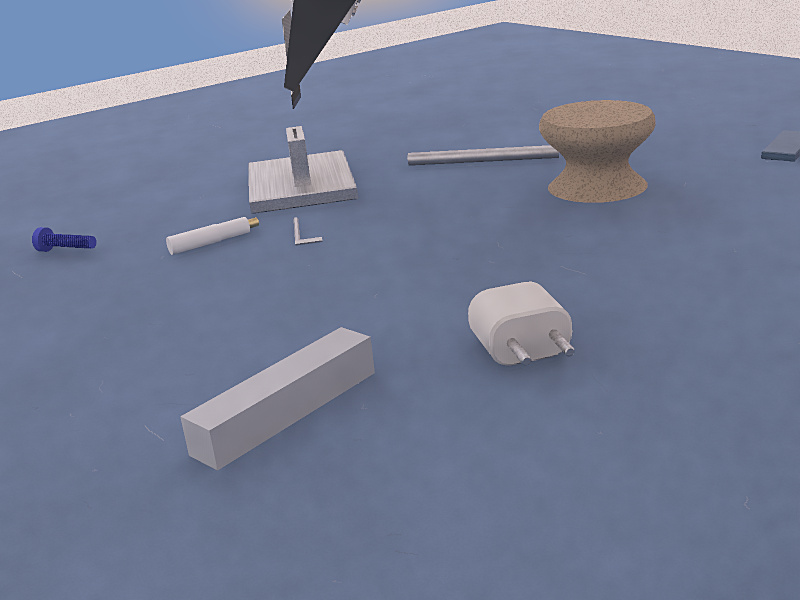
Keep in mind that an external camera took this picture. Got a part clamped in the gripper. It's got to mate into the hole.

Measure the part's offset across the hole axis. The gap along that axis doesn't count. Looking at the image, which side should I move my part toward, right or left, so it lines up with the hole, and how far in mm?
Left, 4 mm
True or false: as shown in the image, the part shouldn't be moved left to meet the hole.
False
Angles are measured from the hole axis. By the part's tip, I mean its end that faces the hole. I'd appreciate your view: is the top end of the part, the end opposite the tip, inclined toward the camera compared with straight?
Yes
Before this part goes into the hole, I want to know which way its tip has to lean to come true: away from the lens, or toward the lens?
Toward the lens
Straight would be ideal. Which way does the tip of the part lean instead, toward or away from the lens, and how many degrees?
Away from the lens, 5°
